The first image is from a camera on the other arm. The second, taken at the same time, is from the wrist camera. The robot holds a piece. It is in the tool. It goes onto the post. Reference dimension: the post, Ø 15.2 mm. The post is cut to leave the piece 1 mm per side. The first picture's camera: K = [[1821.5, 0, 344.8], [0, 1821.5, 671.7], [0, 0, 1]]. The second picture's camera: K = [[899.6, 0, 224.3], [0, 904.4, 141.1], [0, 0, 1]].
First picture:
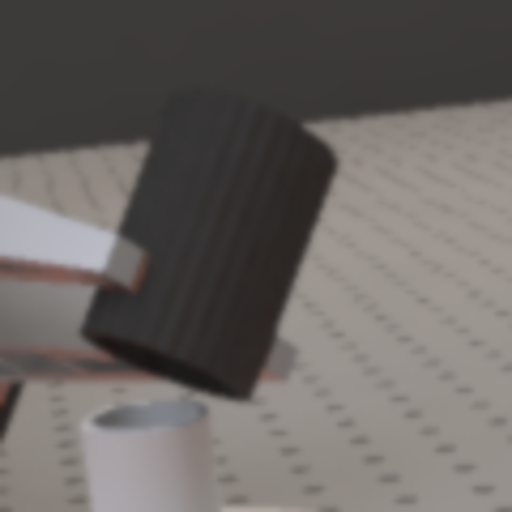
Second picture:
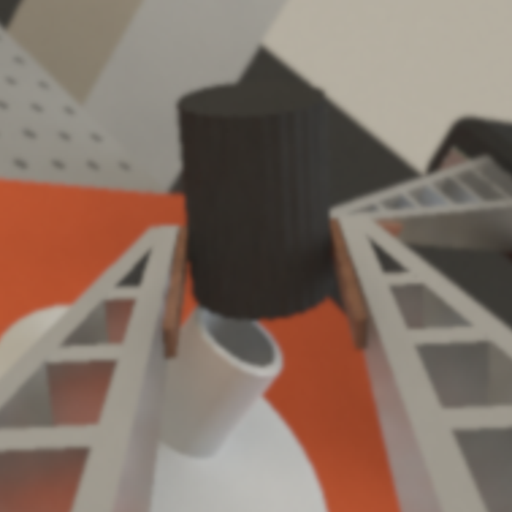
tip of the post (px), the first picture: [144, 415]
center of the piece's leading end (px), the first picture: [165, 367]
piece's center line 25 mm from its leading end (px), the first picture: [241, 163]
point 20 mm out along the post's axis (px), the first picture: [121, 242]
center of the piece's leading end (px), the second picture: [261, 287]
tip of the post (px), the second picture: [239, 335]
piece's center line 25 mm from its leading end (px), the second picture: [252, 124]
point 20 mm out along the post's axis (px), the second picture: [314, 228]
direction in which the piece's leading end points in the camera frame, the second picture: [0.06, 0.96, 0.28]
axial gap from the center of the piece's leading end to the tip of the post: 6 mm
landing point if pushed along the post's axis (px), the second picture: [240, 318]
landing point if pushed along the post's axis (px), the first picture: [172, 419]
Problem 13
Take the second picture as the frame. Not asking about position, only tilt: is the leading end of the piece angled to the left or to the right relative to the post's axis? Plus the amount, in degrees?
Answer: right, 34°
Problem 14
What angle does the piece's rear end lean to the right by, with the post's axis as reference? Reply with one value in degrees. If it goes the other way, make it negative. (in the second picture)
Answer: -34
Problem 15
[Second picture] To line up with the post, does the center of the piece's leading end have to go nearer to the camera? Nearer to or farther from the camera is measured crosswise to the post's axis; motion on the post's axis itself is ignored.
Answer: yes
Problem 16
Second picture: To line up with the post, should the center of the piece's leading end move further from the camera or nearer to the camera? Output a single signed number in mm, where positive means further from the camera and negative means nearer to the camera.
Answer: -5
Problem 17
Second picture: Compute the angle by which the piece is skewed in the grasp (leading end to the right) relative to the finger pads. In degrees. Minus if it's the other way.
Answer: 0
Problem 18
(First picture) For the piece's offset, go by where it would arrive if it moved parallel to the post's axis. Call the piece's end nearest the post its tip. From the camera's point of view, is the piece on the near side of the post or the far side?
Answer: The near side.
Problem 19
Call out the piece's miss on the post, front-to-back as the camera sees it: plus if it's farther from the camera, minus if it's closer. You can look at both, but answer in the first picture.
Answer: -4 mm
